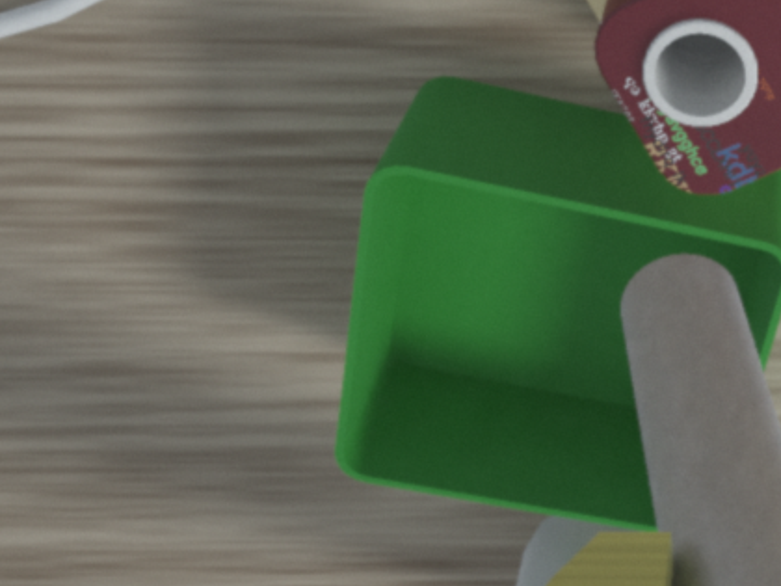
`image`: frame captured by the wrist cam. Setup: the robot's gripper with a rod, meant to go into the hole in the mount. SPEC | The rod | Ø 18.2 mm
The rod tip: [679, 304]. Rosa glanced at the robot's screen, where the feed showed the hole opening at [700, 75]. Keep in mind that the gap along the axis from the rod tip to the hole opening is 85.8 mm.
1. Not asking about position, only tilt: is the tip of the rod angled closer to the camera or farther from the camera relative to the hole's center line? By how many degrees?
1 deg farther
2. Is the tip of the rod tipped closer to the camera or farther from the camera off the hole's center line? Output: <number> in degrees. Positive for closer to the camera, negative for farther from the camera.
-1
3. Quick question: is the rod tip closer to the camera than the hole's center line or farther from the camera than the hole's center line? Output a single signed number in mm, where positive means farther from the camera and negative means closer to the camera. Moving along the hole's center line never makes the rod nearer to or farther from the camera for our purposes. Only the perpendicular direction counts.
0.0
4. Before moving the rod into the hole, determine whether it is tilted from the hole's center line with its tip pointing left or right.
Left
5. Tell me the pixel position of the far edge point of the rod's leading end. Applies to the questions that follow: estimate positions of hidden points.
[675, 352]
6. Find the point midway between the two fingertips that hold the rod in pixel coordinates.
[760, 569]
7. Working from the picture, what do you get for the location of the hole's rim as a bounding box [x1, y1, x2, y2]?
[654, 33, 746, 116]
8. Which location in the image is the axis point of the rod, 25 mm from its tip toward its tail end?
[704, 404]
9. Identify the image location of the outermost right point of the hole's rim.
[745, 80]
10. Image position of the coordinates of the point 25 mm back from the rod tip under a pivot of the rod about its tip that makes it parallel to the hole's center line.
[669, 407]
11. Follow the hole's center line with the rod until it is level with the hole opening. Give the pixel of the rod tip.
[702, 75]
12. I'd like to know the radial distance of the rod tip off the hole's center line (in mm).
0.4
